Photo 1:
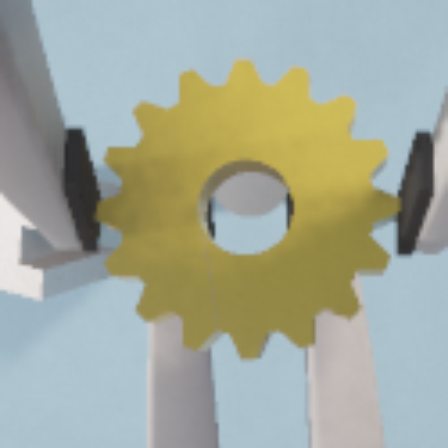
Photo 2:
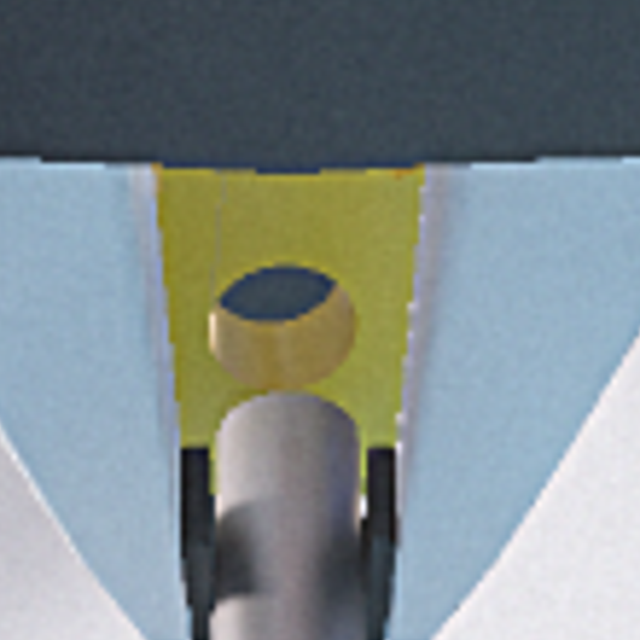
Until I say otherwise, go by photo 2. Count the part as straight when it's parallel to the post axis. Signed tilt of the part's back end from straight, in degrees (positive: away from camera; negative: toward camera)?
+14.9°

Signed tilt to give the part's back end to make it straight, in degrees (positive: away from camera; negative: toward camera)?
-14.9°

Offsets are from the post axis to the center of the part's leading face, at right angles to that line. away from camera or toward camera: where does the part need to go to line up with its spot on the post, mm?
away from camera, 4 mm

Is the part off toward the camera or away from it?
toward

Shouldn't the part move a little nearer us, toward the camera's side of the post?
No

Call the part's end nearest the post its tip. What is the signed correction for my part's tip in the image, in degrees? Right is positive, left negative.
-4.6°

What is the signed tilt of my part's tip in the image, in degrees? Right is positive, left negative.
4.6°

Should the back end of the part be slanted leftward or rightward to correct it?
It should be slanted rightward.
